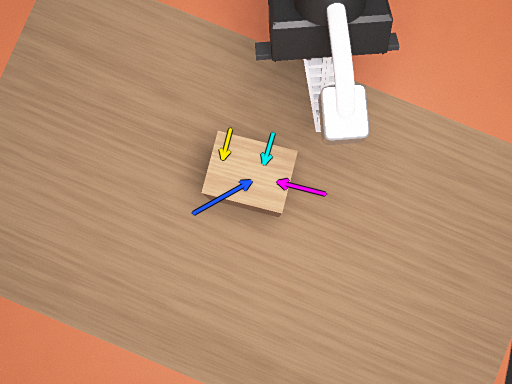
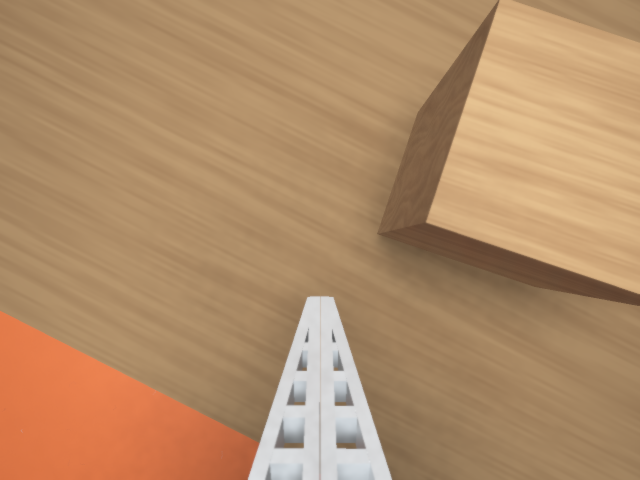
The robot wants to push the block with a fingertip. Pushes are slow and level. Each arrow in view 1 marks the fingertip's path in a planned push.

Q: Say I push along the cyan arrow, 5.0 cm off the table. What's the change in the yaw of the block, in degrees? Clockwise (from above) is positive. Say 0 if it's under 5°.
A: 6
